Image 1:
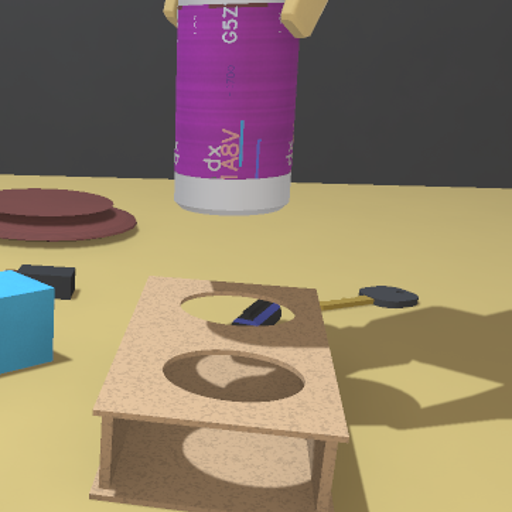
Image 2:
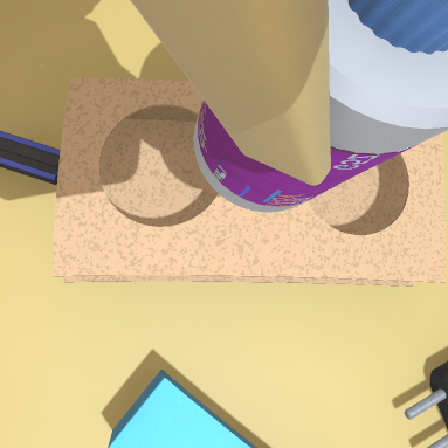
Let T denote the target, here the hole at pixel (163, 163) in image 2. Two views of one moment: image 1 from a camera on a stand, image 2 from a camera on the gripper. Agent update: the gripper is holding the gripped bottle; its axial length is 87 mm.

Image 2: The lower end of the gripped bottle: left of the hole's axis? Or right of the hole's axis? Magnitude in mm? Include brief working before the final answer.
Lower end at [265, 142], hole at [163, 163]
Gap along the axis ≈ 41.0 mm
Pushed straight in, it lands at [236, 182]
Its miss has a component of 75.4 px right
Scale that way ≈ 3.1 px/mm
Offset = 75.4 / 3.1 = 24.3 mm
Answer: Right, 24.3 mm

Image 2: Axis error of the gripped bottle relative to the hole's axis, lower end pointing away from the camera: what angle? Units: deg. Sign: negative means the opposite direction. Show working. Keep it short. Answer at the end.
Lower end at [265, 142]
50 mm back along its center line: [336, 63]
If it were straight, that would be at [337, 51]
The difference has a component of 11.7 px towards the camera
At about 4.98 px/mm, that's 11.7 / 4.98 = 2.3 mm
Its upper end leans asin(2.3 / 50) = 3° that way, so its lower end points away from the camera
Answer: 3
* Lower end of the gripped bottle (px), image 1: [230, 205]
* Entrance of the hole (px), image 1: [237, 307]
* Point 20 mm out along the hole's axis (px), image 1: [242, 253]
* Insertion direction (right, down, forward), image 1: [-0.03, 0.94, 0.34]
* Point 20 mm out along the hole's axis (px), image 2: [166, 143]
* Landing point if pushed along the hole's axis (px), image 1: [219, 327]
